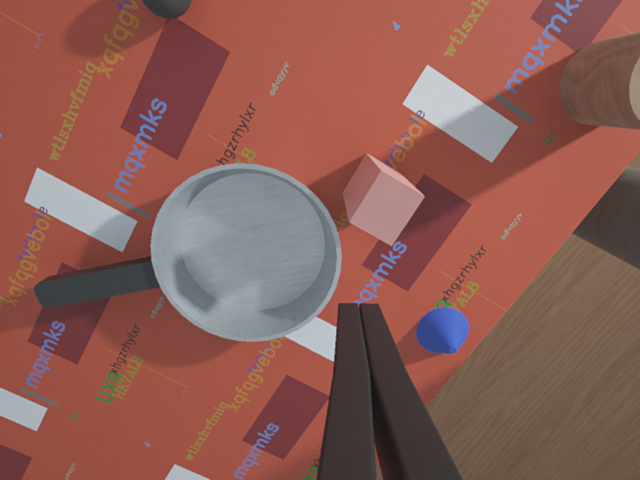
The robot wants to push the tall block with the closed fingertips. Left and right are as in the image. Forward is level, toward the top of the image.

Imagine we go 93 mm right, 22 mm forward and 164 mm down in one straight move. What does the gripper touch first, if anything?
Nothing
